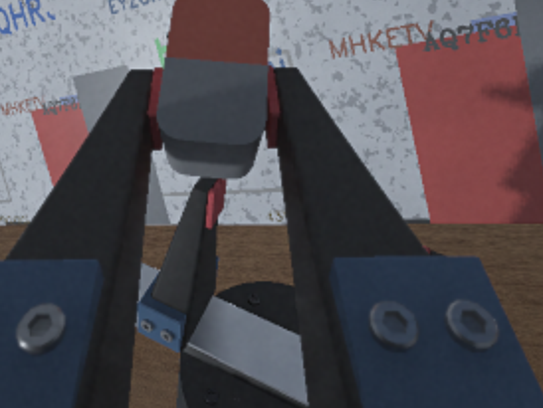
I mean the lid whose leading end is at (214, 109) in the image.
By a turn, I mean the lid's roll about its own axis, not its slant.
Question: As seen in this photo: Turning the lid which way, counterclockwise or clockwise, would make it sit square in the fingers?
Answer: Counterclockwise
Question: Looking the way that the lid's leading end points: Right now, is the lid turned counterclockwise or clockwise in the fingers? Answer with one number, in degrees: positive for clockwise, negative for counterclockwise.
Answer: 6
